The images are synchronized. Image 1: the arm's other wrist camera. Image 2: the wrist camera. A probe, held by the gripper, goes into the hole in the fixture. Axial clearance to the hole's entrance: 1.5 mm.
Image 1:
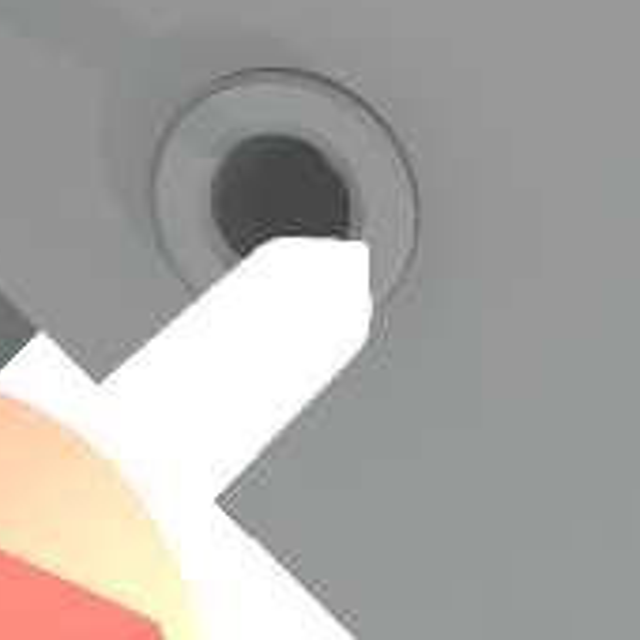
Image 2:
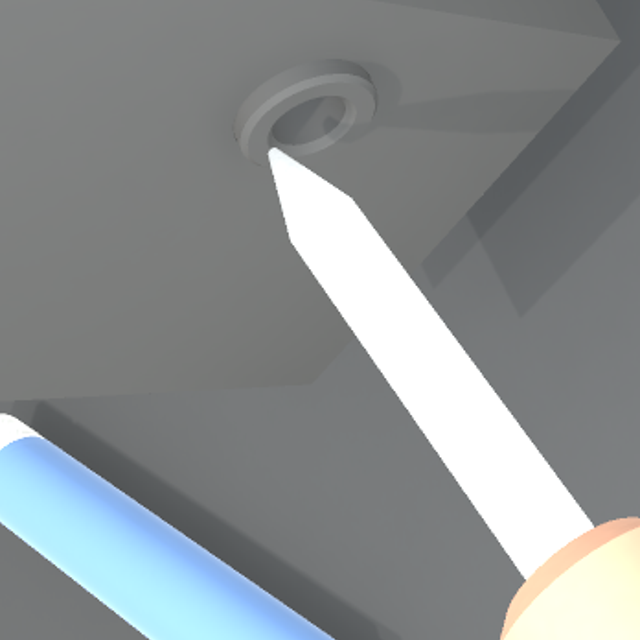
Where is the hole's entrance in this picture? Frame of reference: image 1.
[277, 205]
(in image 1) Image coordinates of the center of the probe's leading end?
[359, 250]
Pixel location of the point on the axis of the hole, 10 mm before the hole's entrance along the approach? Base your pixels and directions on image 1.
[229, 242]
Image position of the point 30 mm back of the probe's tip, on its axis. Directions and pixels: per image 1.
[76, 515]
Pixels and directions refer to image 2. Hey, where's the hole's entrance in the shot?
[312, 126]
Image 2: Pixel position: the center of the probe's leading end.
[272, 151]
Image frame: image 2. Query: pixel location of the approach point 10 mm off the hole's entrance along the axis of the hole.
[368, 244]
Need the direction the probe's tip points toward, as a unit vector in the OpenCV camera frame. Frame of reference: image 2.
[-0.57, -0.62, 0.54]
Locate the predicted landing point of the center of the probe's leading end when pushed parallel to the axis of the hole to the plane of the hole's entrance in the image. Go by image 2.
[265, 135]
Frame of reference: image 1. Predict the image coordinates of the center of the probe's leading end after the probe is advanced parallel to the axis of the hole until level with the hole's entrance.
[365, 245]
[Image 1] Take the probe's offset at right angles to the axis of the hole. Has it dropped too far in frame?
Yes
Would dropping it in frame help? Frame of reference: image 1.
No
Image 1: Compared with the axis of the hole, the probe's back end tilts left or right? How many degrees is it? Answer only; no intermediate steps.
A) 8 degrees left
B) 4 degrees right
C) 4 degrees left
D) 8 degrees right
A
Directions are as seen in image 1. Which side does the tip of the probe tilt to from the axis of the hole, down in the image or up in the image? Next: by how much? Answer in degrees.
Up, 8 degrees
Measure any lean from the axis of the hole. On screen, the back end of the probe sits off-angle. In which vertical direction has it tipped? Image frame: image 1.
Down
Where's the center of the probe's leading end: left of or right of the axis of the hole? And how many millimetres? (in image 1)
Right, 3.2 mm
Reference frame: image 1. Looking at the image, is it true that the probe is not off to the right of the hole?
No
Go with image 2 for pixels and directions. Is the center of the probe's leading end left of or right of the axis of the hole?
Left
